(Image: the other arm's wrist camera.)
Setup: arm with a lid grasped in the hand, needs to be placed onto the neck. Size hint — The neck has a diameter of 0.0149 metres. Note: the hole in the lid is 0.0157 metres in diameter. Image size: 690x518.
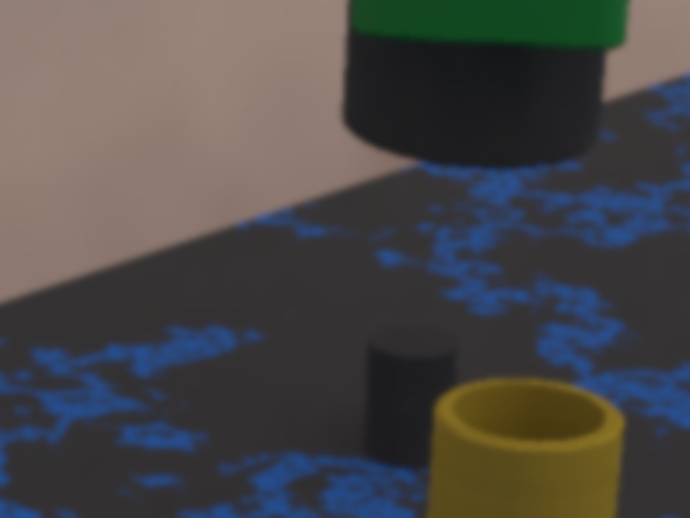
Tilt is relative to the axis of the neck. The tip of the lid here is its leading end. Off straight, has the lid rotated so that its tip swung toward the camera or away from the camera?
Away from the camera
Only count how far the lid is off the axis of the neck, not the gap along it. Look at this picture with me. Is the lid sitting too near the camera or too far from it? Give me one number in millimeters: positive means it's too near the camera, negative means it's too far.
-1.9 mm
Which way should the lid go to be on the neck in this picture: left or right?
right
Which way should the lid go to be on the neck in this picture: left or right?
right
